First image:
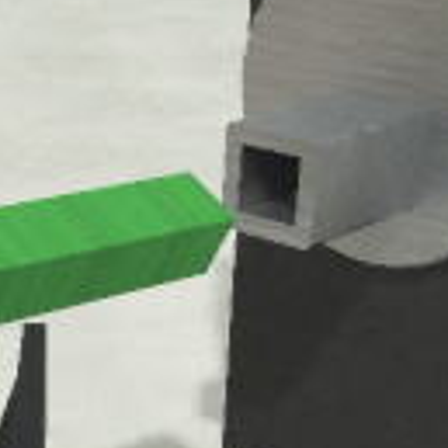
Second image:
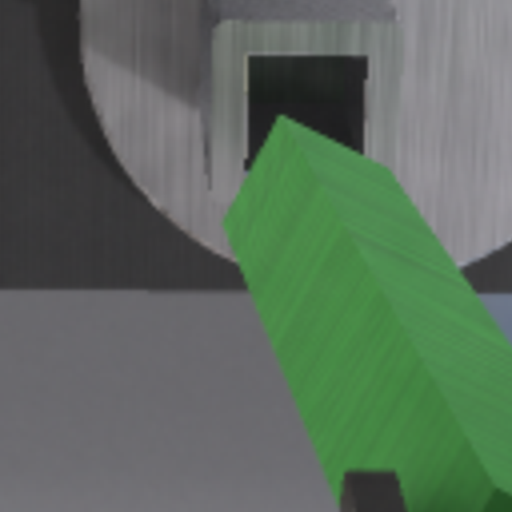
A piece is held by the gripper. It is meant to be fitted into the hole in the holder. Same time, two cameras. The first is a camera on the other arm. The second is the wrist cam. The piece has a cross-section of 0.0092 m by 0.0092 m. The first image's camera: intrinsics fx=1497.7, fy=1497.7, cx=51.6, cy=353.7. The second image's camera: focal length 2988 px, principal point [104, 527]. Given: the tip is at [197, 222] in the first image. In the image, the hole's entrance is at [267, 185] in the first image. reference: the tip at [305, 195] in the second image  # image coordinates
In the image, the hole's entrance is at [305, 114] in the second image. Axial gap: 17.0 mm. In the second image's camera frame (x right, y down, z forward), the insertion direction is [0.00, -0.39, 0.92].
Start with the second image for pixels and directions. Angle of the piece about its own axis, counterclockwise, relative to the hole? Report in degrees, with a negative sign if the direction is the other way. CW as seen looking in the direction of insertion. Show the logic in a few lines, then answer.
Across its tip, its midline runs from [276, 249] to [334, 141]
Matched to the hole, that would run from [303, 255] to [307, 134]
So it's rolled about 27° clockwise
Answer: -27
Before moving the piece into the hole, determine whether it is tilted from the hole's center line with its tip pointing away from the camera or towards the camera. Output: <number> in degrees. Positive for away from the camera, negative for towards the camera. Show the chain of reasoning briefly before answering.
If it were straight, the piece would be seen about 17° from end-on
It's seen about 15° from end-on
Its tail end leans 17 - 15 = 2° towards the camera, so its tip points away from the camera
Answer: 2
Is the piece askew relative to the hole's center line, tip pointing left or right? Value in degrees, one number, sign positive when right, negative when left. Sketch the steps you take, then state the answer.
Tip at [305, 195]
50 mm back along its center line: [407, 382]
If it were straight, that would be at [359, 435]
The difference has a component of 59.0 px right
At about 17.06 px/mm, that's 59.0 / 17.06 = 3.5 mm
Its tail end leans asin(3.5 / 50) = 4° that way, so its tip points left
Answer: -4
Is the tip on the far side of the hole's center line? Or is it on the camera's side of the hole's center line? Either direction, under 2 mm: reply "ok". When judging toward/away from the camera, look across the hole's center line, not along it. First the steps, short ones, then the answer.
The second image: tip at [305, 195], hole at [305, 114]
The first image: tip at [197, 222], hole at [267, 185]
Let g be the gap along the axis, d the offset away from the second image's camera, and s the offset to the right in the second image
s ≈ -1.5 mm
In the second image it looks 5.8 mm out along the axis: 0.27 g + 0.96 d + 0.01 s = 5.8
In the first image it looks 9.7 mm out along the axis: 0.62 g - 0.77 d - 0.16 s = 9.7
Solving: g = 16.9 mm, d = 1.3 mm
Answer: ok
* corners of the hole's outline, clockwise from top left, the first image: [241, 144], [299, 157], [294, 226], [237, 211]
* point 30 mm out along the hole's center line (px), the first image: [119, 234]
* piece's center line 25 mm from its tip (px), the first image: [51, 254]
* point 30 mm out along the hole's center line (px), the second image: [333, 224]
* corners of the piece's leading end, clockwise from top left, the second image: [280, 113], [388, 168], [329, 275], [221, 222]
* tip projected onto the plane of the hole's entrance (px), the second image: [291, 135]
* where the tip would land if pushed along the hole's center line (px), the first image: [277, 195]
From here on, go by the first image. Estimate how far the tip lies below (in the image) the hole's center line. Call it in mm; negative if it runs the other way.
1.7
